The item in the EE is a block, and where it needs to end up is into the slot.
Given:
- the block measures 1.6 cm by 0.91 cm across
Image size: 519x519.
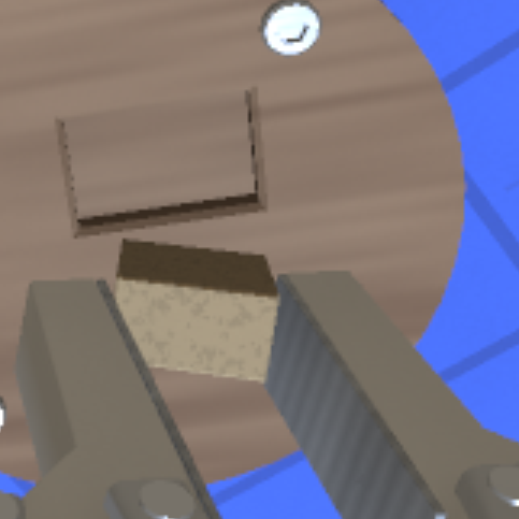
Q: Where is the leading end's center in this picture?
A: (187, 284)
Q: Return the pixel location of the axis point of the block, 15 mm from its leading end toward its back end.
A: (189, 312)
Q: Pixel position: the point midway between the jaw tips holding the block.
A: (179, 322)
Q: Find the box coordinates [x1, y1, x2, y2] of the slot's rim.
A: [62, 92, 260, 231]
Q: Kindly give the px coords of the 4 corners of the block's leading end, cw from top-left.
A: (122, 238), (264, 254), (252, 330), (112, 312)
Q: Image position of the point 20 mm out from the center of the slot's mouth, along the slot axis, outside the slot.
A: (177, 232)
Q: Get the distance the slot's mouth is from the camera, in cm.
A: 17.8 cm
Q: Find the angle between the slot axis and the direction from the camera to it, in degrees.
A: 22
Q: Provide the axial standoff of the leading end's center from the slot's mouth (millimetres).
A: 8.9
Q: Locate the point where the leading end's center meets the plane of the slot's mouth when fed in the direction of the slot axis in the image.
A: (179, 252)
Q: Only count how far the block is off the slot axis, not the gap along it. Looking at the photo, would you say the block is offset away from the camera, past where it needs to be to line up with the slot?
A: Yes
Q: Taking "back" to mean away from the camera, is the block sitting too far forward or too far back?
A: too far back
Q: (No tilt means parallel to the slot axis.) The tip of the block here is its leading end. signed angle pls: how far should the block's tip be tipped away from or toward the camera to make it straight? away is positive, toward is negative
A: -15°
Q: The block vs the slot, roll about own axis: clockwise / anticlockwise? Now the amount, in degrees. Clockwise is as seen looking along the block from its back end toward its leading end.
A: 14° clockwise
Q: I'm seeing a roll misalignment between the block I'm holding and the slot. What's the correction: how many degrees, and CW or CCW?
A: 14° CCW
